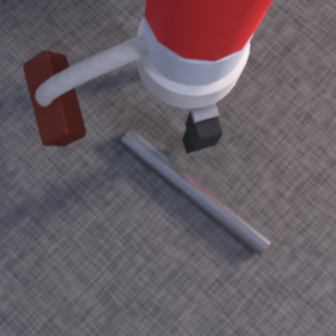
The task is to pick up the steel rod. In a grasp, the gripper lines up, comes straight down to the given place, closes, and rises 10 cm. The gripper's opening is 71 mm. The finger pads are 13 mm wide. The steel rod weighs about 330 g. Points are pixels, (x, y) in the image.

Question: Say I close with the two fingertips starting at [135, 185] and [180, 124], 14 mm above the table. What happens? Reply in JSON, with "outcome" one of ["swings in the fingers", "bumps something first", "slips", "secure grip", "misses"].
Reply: {"outcome": "slips"}
